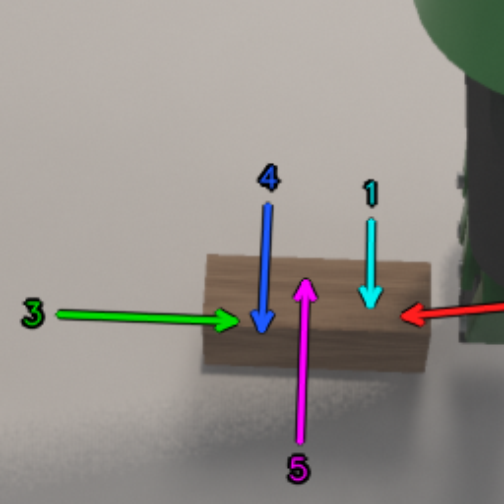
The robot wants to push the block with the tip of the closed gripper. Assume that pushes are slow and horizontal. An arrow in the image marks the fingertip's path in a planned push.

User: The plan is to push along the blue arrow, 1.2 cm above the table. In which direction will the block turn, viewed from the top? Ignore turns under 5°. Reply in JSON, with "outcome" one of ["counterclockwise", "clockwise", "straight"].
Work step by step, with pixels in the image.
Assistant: The push goes from (268, 206) to (261, 329).
In the image, it goes mostly down.
The center of mass is at (316, 314).
The push's line passes left of the center of mass.
Pushing down, left of the center of mass, turns it counterclockwise.
Answer: {"outcome": "counterclockwise"}
